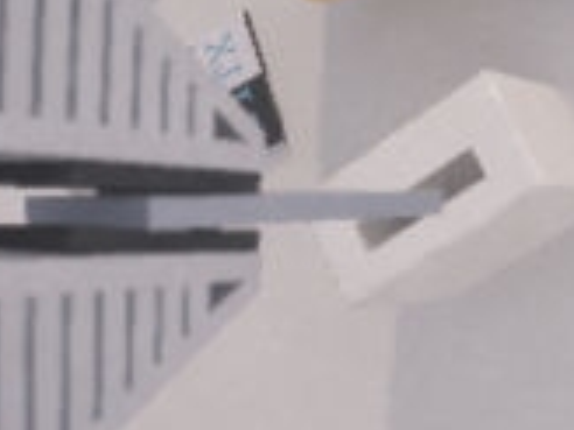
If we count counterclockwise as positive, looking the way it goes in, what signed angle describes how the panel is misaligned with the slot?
-31°
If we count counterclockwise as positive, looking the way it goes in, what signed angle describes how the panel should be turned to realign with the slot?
31°
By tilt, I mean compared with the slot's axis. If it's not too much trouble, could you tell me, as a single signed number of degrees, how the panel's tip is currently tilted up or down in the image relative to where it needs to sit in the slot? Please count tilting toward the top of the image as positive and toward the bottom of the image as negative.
+2°
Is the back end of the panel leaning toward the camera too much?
No
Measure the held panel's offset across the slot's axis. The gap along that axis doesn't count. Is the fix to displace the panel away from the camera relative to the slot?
Yes
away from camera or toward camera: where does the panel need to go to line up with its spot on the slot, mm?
away from camera, 0.9 mm
